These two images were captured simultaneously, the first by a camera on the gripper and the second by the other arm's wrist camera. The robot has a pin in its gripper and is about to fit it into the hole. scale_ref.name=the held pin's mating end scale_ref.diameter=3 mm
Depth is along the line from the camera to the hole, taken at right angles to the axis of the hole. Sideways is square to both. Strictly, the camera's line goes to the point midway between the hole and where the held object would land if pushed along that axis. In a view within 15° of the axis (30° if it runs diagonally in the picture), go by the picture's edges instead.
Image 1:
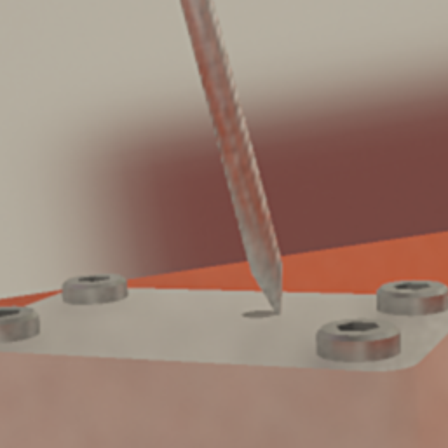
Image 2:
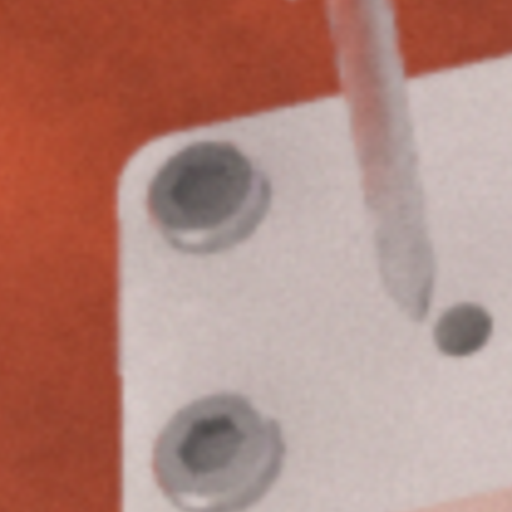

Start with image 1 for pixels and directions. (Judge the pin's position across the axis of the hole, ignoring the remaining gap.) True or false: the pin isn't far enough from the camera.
True

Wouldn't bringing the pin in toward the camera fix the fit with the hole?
No

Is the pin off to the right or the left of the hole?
It's off to the right.

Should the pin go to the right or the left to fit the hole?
It should go to the left.

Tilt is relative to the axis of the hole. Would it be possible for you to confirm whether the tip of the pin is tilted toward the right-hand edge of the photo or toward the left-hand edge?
It is tilted toward the right-hand edge.

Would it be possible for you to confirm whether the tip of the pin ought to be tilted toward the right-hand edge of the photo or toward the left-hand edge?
It ought to be tilted toward the left-hand edge.
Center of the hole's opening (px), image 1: [259, 314]
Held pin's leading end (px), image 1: [279, 314]
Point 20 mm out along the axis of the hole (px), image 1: [247, 101]
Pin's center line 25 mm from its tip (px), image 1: [210, 52]
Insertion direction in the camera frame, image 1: [0.06, 1.00, 0.06]
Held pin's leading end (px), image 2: [418, 323]
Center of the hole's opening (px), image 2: [462, 329]
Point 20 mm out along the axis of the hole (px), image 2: [352, 145]
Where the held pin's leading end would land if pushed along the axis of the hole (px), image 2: [419, 325]
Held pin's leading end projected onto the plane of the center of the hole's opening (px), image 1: [279, 317]

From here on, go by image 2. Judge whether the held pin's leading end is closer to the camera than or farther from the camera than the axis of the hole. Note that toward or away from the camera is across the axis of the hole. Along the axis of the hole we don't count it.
Farther
